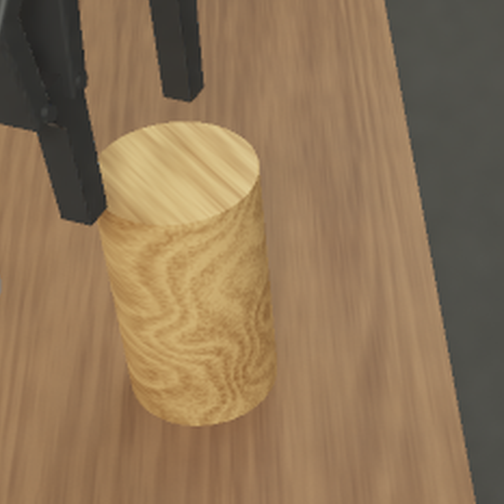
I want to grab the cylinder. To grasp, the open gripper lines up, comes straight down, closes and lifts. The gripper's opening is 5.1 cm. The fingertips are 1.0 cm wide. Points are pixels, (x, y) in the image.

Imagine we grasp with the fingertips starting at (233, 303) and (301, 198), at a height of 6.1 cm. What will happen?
It slips out as the fingers close.
